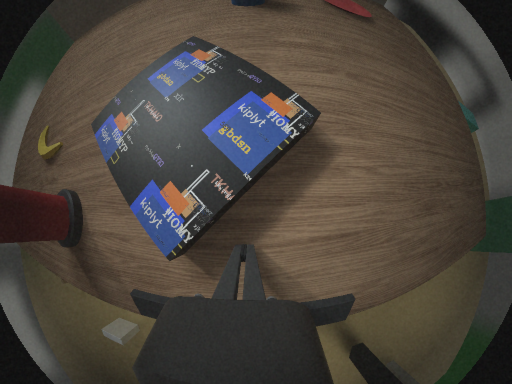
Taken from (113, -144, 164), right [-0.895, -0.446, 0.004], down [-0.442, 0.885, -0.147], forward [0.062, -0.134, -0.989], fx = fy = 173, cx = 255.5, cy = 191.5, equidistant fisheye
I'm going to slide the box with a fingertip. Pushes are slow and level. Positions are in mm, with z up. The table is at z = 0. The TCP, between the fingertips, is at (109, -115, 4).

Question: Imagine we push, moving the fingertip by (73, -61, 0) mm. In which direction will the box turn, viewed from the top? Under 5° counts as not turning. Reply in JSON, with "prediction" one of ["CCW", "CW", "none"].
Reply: {"prediction": "none"}
